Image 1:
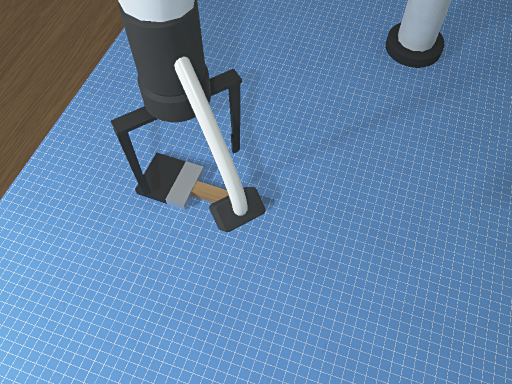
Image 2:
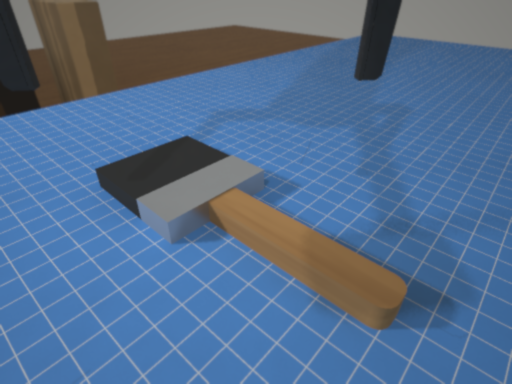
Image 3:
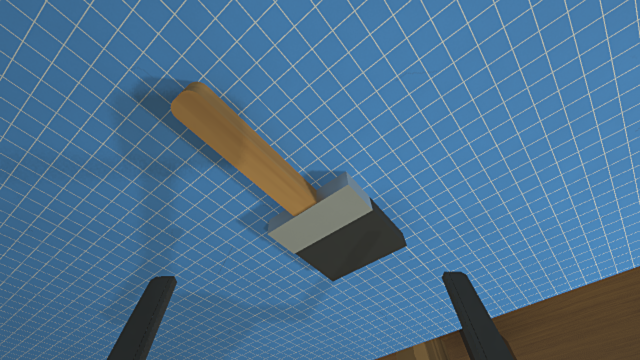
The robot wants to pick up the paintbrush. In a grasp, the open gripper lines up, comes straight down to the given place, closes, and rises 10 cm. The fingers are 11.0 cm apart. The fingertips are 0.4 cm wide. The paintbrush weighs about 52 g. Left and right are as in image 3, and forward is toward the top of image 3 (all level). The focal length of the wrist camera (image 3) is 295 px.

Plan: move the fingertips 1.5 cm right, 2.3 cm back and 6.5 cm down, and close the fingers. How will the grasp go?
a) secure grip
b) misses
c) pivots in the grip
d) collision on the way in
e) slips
a
